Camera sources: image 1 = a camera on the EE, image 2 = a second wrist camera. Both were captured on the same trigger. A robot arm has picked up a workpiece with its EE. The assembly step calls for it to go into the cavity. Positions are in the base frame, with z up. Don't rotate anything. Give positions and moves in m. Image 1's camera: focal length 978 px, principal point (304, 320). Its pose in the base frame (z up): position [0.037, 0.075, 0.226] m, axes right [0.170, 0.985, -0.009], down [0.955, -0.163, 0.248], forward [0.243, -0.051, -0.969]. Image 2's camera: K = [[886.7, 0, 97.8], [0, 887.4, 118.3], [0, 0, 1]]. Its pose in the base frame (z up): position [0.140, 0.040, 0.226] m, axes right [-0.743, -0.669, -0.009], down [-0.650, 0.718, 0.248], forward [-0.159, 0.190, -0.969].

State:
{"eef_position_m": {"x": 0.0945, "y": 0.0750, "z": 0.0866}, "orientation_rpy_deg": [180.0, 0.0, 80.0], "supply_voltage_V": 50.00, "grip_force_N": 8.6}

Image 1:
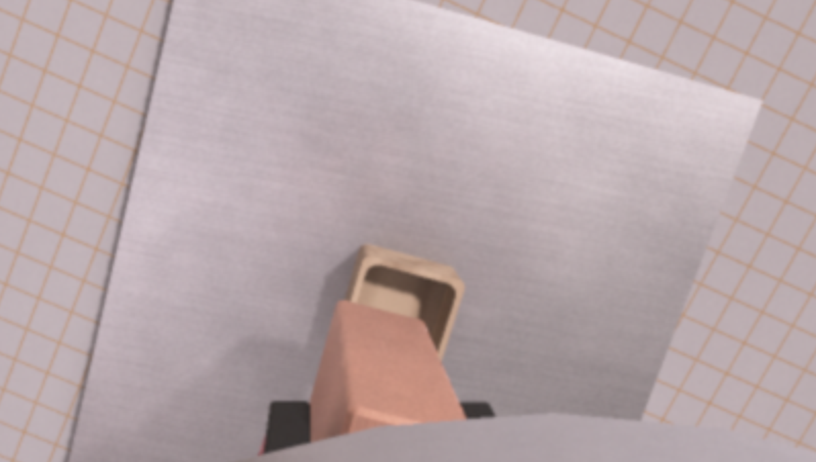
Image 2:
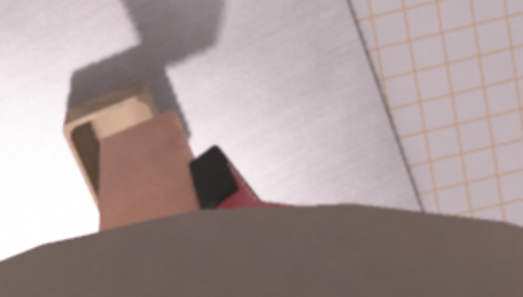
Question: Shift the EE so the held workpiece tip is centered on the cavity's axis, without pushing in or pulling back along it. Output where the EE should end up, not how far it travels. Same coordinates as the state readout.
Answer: {"x": 0.0954, "y": 0.0830, "z": 0.0866}
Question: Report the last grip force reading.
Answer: 8.6 N
